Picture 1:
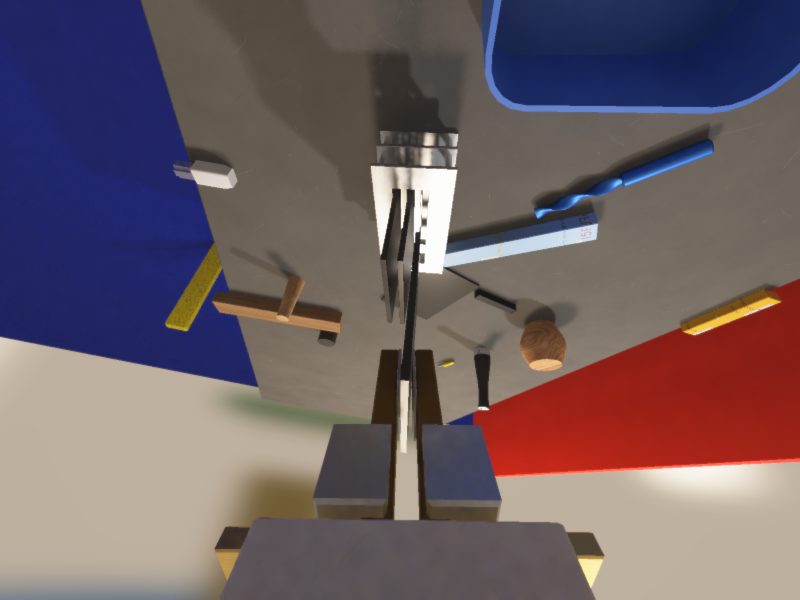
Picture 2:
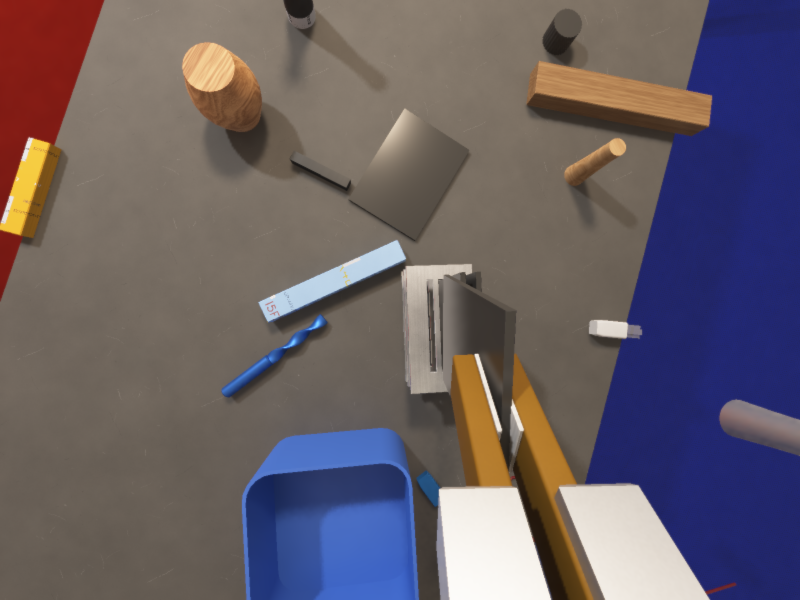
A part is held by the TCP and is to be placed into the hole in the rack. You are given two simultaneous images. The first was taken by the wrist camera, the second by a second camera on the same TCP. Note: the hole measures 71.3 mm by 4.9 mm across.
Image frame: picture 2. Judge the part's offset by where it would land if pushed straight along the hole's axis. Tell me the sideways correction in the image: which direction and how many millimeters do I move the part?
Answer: Left, 1 mm

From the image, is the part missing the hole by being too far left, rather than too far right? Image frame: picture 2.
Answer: No

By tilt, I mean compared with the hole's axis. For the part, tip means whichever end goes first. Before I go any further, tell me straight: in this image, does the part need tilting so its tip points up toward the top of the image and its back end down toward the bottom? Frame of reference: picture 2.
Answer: No

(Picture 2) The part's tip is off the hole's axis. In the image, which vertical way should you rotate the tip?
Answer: Down

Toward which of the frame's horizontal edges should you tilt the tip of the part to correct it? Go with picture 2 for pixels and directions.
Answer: Toward the bottom edge
